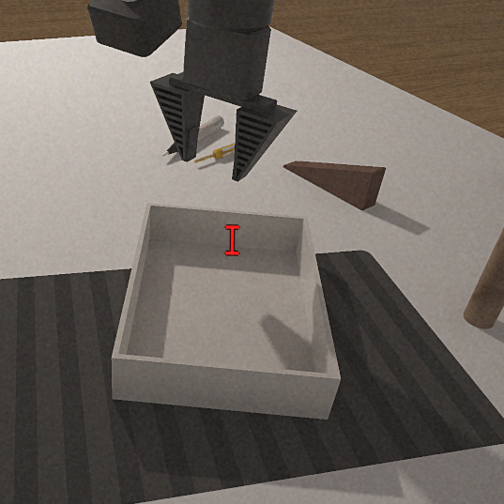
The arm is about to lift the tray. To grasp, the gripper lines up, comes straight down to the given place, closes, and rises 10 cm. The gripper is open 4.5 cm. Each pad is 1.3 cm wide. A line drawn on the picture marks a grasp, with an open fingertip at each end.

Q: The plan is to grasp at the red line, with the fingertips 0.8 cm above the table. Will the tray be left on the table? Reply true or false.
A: false
